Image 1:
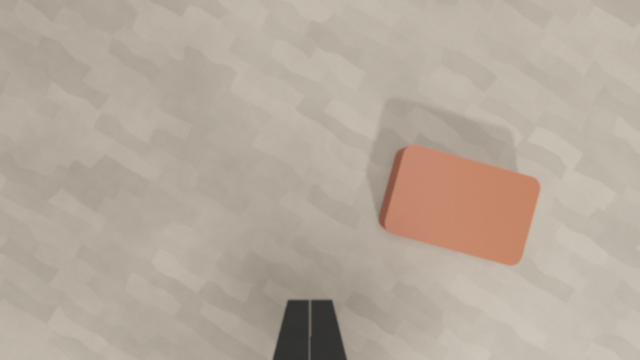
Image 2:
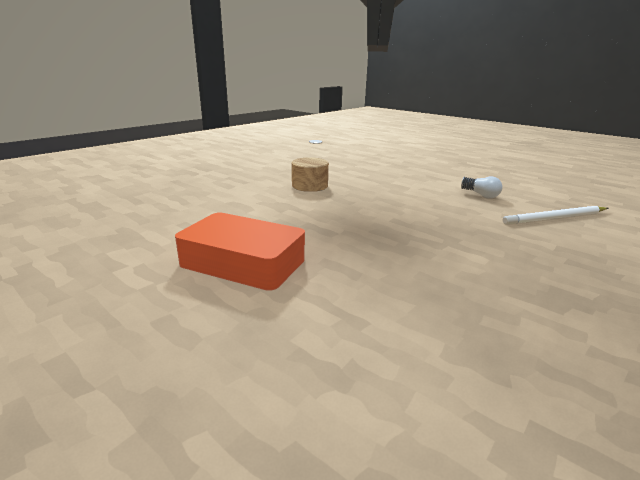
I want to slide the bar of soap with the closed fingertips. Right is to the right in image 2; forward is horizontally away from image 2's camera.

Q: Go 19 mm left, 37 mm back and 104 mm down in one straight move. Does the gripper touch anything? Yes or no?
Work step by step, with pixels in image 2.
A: Path of the gripper's tip: (377, 48) to (341, 232)
Height above the table: 141 mm to 37 mm
Nothing is in the way.
Answer: No
